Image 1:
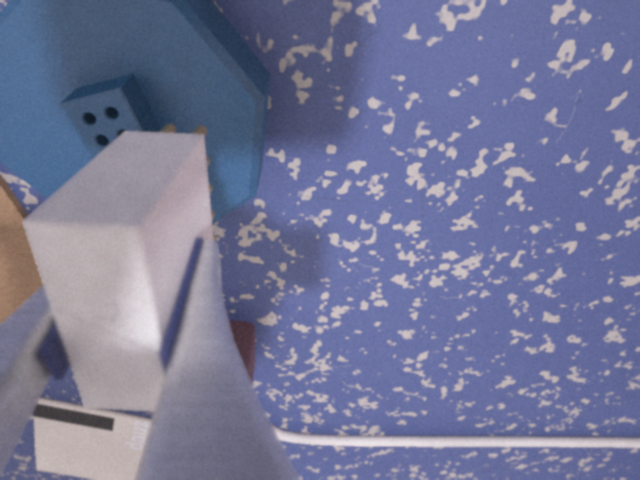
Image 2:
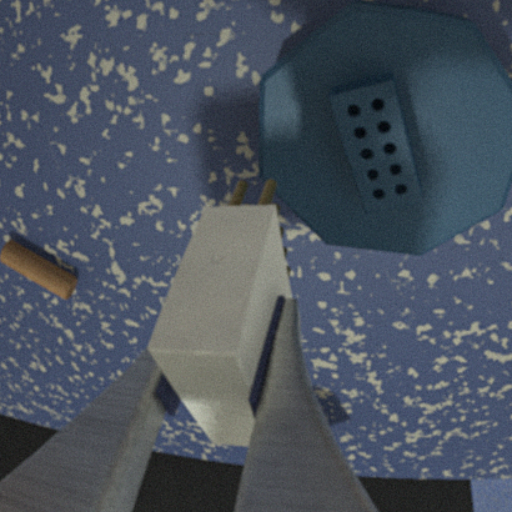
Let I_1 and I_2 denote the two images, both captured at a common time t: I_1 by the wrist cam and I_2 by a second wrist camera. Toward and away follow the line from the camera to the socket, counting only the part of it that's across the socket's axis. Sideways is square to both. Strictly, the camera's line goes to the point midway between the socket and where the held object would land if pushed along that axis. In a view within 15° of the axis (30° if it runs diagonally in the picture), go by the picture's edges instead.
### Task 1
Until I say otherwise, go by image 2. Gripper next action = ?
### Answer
Swing the grasped plug's rear end 3° to the left and 6° toward the viewer, pivoting on its leading end. Twist it 16° anticlockwise, as seen from its rear end. Move the grasped plug 18 mm to the right and 12 mm toward the viewer. Then push it straight in.
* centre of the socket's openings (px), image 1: (124, 159)
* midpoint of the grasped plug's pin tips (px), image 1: (192, 187)
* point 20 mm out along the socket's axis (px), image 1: (88, 212)
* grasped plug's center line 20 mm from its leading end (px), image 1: (155, 249)
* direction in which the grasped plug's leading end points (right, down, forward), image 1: [0.03, -0.53, 0.85]
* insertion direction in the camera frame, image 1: [0.02, -0.63, 0.78]
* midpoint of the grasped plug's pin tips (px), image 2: (265, 229)
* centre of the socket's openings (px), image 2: (377, 151)
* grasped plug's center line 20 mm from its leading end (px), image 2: (242, 313)
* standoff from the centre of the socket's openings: 21 mm
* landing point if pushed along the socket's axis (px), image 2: (286, 179)
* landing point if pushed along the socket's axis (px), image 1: (214, 133)
